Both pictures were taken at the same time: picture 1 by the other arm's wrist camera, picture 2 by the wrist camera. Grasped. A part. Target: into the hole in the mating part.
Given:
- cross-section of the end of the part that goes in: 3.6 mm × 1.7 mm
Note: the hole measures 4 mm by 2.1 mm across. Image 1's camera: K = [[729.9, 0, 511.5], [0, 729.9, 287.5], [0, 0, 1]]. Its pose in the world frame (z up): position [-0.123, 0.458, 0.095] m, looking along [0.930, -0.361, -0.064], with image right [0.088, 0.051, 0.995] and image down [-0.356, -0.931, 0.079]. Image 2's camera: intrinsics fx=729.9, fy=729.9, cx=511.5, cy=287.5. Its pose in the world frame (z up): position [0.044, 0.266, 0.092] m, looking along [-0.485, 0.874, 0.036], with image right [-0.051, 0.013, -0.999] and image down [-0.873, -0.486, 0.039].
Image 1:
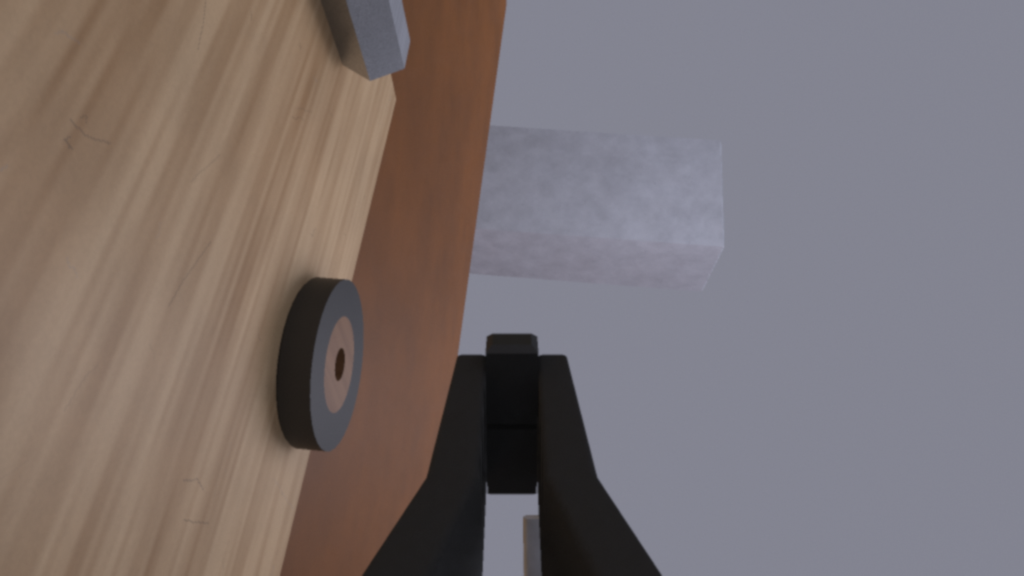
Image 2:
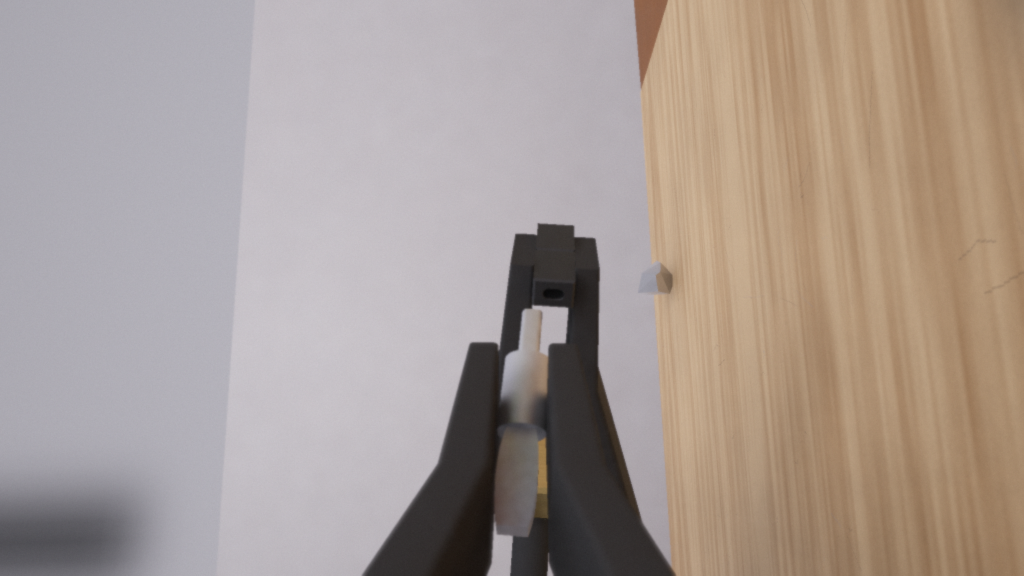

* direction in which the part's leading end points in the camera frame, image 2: [0.09, -0.71, 0.70]
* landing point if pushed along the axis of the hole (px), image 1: (534, 486)
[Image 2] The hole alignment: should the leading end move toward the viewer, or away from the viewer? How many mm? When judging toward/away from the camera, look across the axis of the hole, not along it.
1 mm toward
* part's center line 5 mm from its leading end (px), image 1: (534, 546)
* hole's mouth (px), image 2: (553, 294)
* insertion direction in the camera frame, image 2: [0.06, -0.49, 0.87]
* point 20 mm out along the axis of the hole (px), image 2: (551, 355)
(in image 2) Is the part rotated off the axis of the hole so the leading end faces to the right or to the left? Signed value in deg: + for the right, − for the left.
1.2
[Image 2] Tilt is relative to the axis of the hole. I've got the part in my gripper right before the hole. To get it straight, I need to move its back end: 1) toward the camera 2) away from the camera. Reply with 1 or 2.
1
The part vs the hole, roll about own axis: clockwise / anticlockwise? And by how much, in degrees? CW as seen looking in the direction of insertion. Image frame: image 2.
1.5° anticlockwise
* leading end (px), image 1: (533, 516)
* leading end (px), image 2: (532, 312)
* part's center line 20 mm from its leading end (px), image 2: (524, 403)
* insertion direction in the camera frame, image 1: [0.00, -0.93, -0.36]
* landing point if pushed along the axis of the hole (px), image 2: (534, 295)
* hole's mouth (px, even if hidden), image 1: (511, 484)
